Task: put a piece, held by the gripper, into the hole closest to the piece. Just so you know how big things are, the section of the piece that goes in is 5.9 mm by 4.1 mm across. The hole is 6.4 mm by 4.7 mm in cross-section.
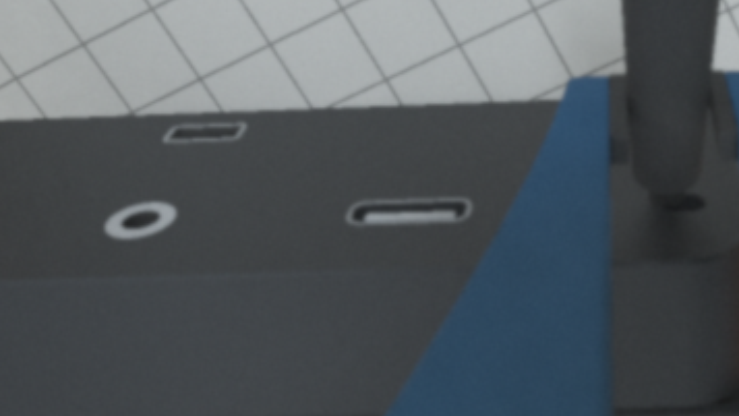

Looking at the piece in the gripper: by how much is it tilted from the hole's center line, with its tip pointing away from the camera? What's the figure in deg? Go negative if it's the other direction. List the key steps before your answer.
If it were straight, the piece would be seen about 60° from end-on
It's seen about 39° from end-on
Its rear end leans 60 - 39 = 21° closer to the camera, so its tip points farther from the camera
So: 21
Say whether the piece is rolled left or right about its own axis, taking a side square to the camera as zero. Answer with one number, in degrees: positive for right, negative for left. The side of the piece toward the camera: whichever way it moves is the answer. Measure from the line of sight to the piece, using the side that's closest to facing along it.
4
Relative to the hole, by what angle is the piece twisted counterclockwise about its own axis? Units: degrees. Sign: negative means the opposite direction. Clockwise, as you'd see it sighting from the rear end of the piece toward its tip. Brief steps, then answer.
Across its tip, its midline runs from (646, 196) to (684, 195)
Matched to the hole, that would run from (646, 196) to (684, 195)
So it's rolled about 0°
So: 0
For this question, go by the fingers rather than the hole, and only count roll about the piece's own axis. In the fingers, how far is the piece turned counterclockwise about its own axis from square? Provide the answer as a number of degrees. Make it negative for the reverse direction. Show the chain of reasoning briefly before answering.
Across its tip, its midline runs from (646, 196) to (684, 195)
Square in the fingers, that would run from (646, 196) to (684, 195)
So it's rolled about 0°
So: 0
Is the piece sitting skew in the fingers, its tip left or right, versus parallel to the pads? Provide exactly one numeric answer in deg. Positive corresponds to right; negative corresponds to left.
-1
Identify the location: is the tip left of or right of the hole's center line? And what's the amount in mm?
2.8 mm left
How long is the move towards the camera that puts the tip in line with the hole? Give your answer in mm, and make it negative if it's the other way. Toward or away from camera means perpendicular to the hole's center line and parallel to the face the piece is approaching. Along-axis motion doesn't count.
0.5
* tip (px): (665, 196)
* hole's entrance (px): (684, 202)
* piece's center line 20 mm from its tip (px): (667, 107)
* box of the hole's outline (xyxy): [663, 194, 704, 210]
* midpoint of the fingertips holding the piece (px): (666, 84)
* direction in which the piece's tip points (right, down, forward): [0.04, 0.72, 0.69]
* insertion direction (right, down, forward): [0.05, 0.92, 0.38]
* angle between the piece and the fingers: 69 deg
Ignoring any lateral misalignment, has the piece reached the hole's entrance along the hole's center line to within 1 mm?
yes
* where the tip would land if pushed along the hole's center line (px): (665, 201)
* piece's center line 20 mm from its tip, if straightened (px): (662, 78)
